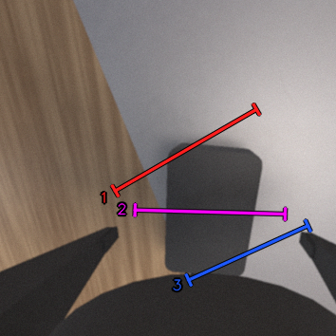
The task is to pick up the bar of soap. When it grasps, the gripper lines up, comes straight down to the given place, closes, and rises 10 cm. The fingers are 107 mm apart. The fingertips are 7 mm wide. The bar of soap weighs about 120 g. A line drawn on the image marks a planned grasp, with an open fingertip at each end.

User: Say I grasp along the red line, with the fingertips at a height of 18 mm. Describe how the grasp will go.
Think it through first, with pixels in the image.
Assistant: Open fingertips: (115, 190) and (256, 109)
Way in: clear.
The fingers overlap it by 9 mm from their tips.
They meet a corner or a slope.
That's too steep for friction to hold.
Answer: It slips out as the fingers close.
